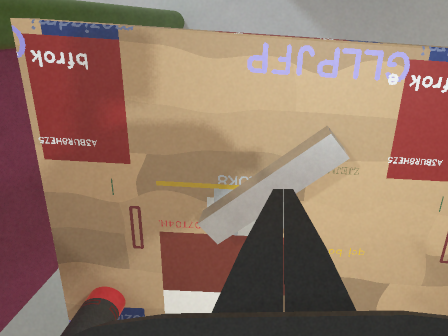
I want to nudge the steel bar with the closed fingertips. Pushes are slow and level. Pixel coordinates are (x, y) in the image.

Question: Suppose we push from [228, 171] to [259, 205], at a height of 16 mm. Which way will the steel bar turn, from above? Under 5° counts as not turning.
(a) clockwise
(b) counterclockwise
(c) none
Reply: b
